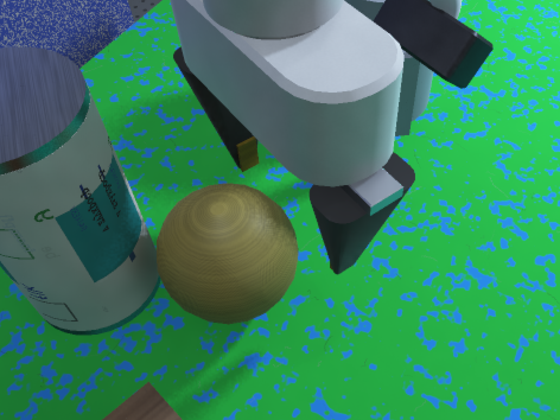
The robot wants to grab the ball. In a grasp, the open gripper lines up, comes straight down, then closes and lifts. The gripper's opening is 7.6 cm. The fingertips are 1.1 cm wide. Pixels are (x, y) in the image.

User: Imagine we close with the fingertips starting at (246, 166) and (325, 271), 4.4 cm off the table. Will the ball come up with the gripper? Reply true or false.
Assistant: false
